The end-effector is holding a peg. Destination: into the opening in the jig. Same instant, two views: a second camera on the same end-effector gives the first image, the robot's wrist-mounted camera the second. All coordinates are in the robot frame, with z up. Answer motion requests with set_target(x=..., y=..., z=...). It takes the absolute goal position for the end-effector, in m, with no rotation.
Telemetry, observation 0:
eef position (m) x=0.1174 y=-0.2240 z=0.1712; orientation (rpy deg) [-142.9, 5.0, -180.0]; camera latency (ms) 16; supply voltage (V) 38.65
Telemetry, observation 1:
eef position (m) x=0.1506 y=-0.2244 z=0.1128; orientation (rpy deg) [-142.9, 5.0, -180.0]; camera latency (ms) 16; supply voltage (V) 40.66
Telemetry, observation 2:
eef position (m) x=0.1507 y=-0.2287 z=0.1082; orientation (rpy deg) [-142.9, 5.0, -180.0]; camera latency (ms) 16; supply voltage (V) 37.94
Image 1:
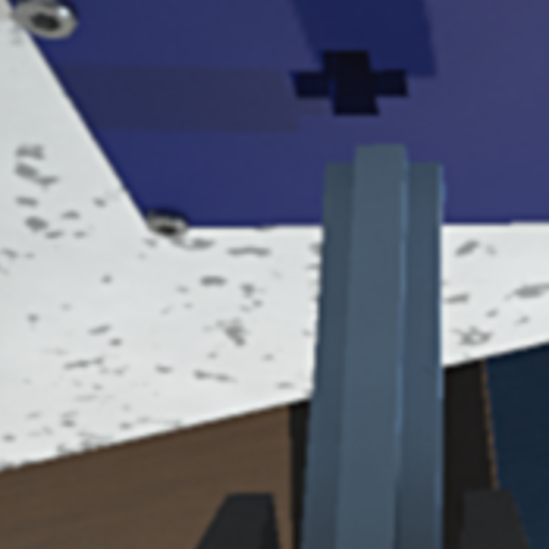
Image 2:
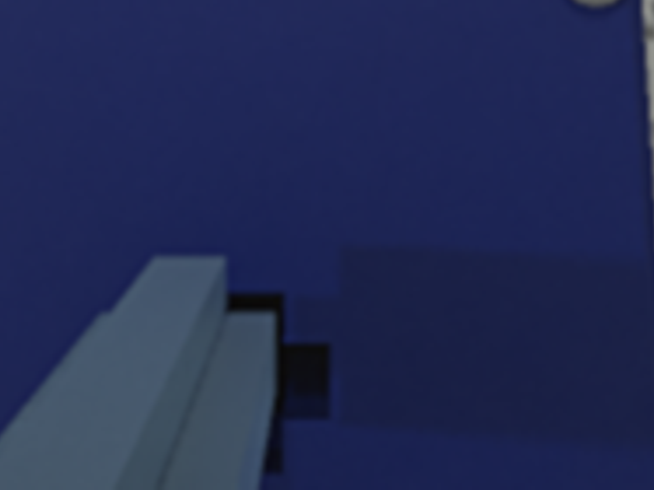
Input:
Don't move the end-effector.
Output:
set_target(x=0.1507, y=-0.2287, z=0.1082)

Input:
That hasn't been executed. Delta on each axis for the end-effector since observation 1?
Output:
x=0.0001 y=-0.0043 z=-0.0046
